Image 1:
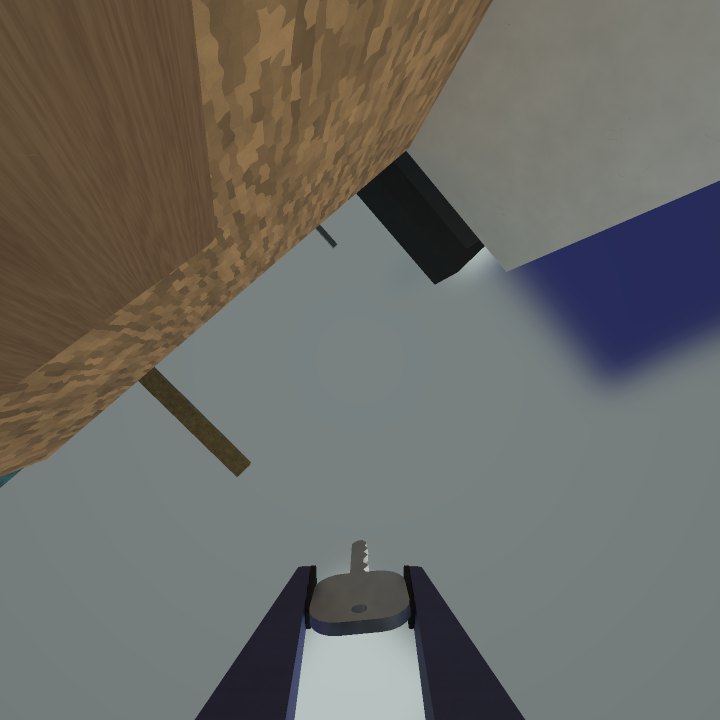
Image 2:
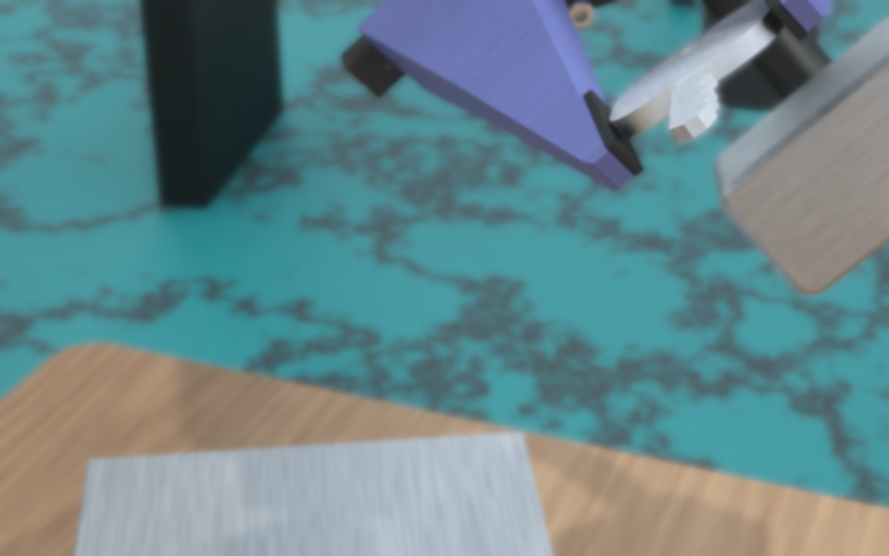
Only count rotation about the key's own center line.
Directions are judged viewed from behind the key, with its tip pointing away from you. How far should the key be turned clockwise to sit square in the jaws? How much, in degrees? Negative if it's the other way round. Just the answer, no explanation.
5
